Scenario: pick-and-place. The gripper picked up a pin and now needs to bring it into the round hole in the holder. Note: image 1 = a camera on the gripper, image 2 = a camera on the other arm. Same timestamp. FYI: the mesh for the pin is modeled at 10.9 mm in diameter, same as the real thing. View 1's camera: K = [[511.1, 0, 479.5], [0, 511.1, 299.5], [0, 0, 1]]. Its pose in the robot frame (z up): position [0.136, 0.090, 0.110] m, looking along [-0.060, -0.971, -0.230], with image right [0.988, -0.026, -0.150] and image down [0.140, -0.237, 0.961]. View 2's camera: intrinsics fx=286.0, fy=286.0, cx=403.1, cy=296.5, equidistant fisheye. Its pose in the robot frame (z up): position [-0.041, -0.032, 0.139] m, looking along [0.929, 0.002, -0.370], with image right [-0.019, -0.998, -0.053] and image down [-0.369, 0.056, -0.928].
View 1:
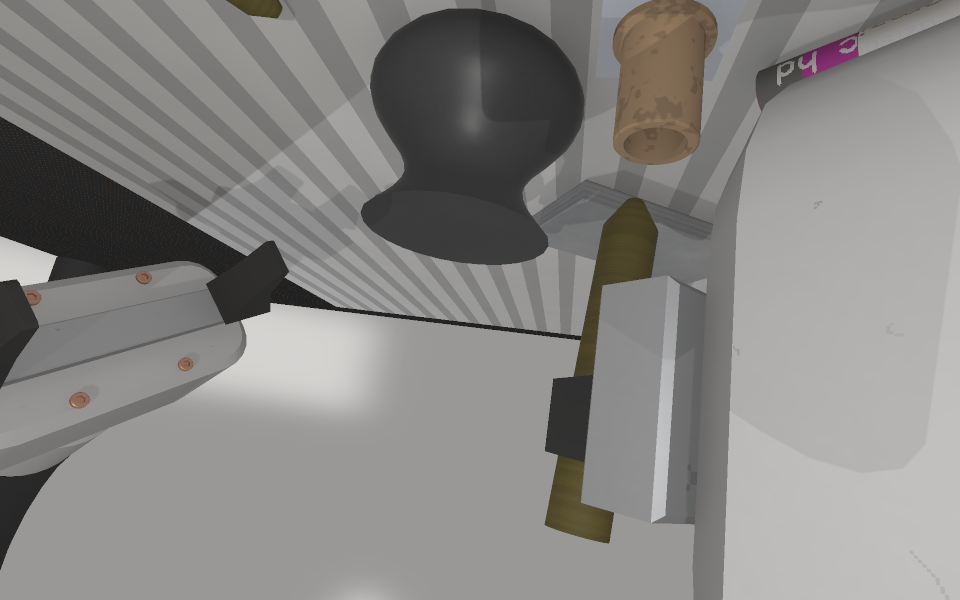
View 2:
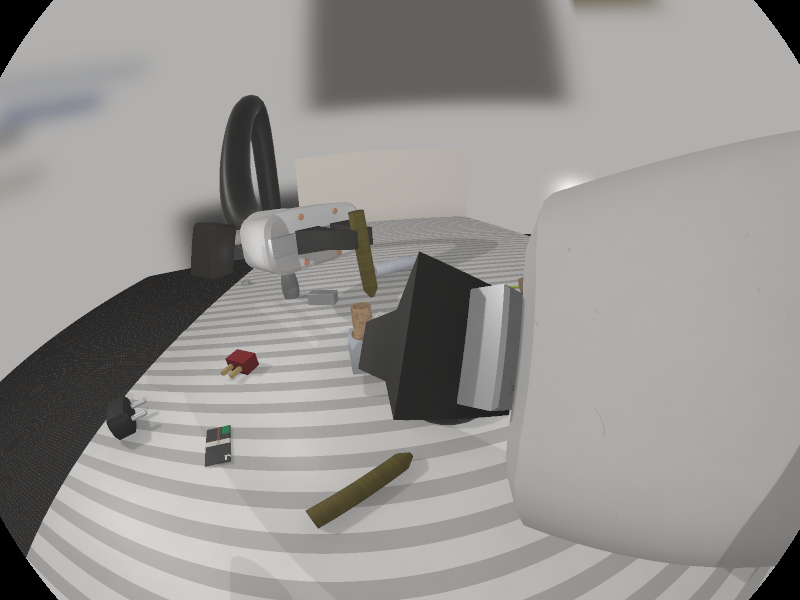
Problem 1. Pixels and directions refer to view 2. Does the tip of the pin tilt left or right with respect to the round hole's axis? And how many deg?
5° right
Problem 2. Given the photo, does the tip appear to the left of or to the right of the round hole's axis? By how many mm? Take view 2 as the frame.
9.6 mm right
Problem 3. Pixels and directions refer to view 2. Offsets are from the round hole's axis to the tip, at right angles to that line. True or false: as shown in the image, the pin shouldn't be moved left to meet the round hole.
False
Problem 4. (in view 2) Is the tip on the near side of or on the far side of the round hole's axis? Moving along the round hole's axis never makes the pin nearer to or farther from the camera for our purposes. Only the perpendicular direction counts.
Near side
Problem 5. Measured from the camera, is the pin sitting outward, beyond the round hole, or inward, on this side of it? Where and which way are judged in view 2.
Inward
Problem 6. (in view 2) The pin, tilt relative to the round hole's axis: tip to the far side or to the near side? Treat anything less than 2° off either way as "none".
Far side
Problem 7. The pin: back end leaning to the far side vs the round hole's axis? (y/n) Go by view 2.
No
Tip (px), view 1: (635, 202)
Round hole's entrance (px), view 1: (655, 145)
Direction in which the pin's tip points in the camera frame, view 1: [0.24, -0.92, 0.30]
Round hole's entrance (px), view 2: (360, 306)
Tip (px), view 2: (372, 296)
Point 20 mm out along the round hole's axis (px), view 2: (357, 281)
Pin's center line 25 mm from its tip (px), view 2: (366, 265)
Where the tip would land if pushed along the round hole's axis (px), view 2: (373, 305)
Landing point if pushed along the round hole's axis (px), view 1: (637, 169)
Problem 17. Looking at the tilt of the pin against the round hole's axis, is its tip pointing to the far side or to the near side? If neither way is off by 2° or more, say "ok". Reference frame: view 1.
Far side
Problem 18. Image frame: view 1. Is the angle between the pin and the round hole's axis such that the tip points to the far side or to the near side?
Far side
